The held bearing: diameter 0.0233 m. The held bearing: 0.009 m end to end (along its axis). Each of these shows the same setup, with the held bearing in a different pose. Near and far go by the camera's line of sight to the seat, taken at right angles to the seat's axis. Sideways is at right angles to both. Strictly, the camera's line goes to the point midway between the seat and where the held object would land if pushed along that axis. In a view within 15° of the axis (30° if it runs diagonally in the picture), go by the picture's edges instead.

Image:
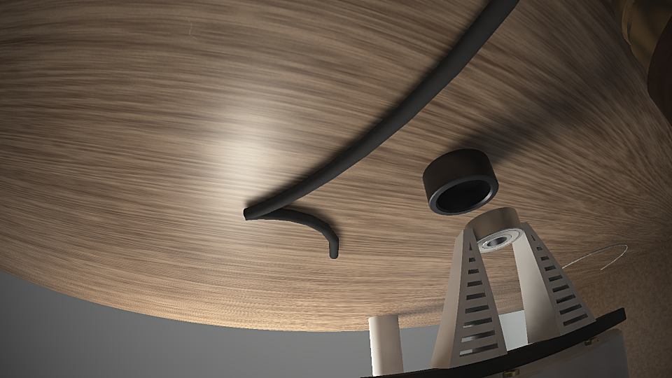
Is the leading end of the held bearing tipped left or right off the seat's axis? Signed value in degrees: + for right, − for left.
-1
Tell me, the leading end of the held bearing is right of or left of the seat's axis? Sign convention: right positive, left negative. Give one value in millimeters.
+7.4
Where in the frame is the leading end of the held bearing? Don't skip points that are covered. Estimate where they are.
[490, 221]
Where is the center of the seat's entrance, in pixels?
[464, 197]
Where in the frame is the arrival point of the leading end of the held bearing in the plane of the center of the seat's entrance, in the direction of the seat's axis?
[483, 198]

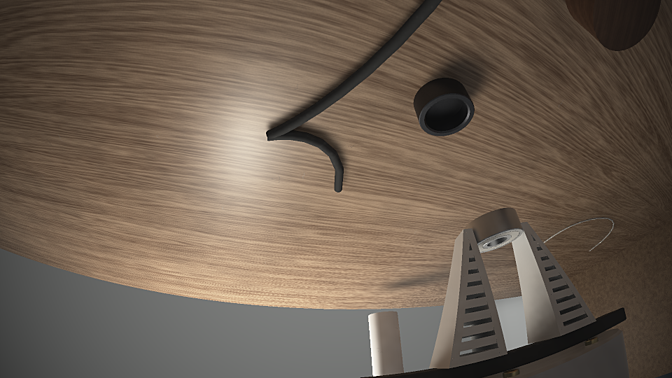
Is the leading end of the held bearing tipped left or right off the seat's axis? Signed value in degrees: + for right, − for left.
-3
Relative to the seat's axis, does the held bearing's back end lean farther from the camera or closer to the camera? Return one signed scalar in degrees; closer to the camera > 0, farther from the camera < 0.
-3
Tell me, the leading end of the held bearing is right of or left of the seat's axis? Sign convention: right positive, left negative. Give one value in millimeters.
+2.0
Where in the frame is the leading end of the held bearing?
[490, 221]
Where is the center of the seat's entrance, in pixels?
[447, 116]
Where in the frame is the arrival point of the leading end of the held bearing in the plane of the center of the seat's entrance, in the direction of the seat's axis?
[451, 116]

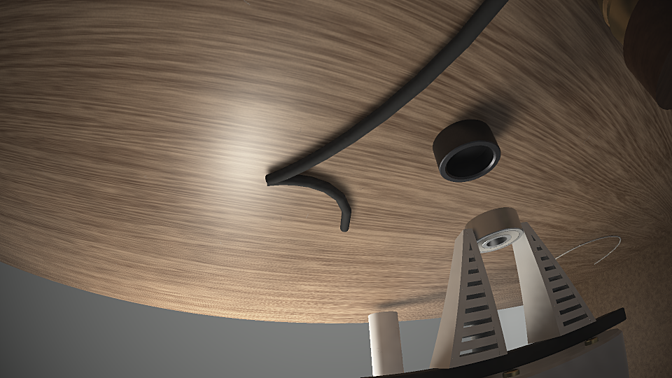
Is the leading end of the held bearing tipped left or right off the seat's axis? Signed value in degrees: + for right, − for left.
0
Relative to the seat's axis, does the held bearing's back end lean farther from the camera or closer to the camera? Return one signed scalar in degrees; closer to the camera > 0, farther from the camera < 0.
0
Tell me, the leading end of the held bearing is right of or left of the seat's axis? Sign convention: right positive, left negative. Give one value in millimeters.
0.0
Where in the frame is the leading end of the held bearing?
[490, 221]
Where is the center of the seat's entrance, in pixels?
[470, 163]
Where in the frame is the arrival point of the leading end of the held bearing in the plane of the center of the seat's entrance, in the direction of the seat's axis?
[470, 163]

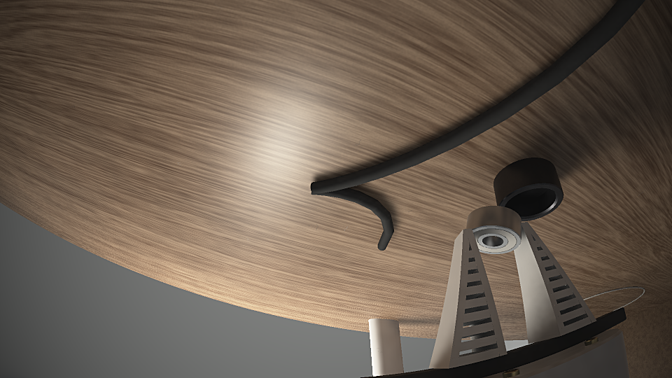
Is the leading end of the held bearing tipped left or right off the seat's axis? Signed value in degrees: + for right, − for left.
+10
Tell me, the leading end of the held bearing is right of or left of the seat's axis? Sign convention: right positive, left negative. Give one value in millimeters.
-17.4
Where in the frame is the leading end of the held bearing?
[494, 222]
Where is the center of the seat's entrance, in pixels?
[531, 204]
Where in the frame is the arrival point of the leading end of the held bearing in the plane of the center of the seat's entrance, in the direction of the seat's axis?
[492, 208]

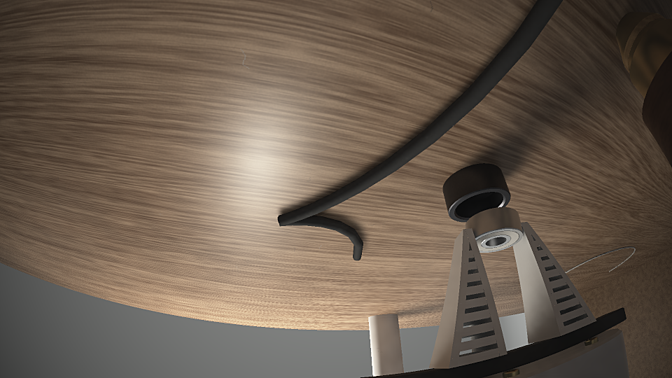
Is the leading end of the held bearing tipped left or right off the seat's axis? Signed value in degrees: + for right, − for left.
+4
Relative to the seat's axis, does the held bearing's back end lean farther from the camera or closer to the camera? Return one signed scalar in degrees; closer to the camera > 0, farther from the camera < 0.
+3
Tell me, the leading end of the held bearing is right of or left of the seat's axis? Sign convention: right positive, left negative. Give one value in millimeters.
+3.3
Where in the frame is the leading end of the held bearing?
[492, 221]
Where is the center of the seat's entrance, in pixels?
[480, 207]
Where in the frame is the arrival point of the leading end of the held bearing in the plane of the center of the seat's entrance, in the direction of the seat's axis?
[484, 195]

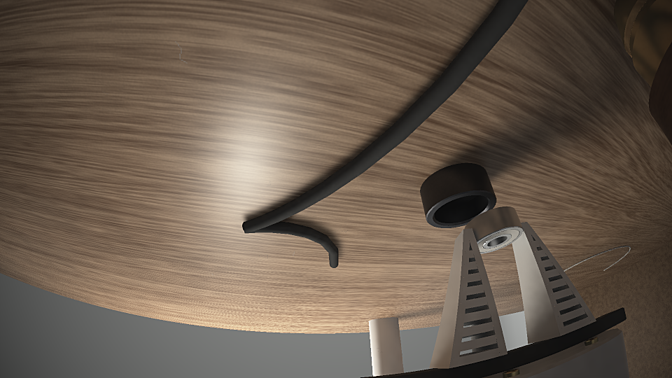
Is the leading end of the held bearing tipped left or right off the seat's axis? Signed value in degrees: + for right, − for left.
-3
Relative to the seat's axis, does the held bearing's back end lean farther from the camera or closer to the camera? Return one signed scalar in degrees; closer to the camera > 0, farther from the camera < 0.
0
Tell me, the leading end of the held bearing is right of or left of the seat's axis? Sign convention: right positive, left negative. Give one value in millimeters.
+10.1
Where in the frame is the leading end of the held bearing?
[490, 221]
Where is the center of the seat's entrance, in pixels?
[462, 211]
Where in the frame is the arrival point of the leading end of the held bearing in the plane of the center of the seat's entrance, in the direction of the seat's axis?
[486, 208]

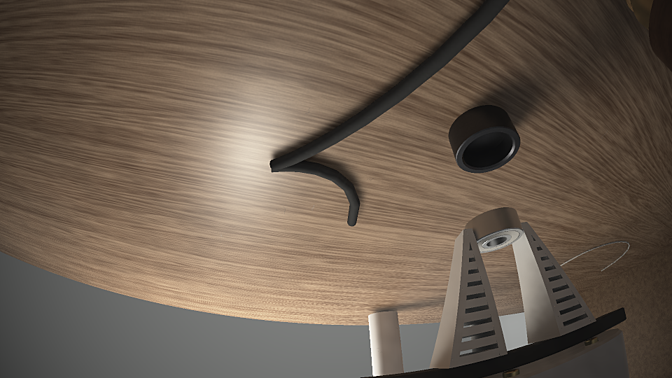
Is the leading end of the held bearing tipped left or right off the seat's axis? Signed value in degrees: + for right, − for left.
-1
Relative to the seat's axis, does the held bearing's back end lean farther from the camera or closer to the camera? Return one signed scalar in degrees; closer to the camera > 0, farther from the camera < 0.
-1
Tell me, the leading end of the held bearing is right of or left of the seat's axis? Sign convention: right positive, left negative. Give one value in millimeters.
-9.1
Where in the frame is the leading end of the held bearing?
[490, 221]
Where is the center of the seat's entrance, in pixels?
[489, 152]
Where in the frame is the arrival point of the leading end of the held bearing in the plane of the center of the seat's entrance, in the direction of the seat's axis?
[474, 168]

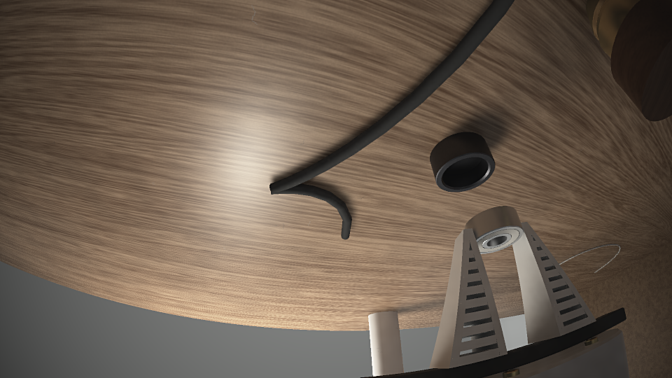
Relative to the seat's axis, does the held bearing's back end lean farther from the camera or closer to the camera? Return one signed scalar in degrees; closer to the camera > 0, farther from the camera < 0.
+2
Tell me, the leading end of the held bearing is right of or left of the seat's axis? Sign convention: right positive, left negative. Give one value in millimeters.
+3.8
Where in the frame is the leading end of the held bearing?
[491, 221]
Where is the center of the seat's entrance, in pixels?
[466, 174]
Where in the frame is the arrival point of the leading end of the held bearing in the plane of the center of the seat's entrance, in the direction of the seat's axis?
[471, 165]
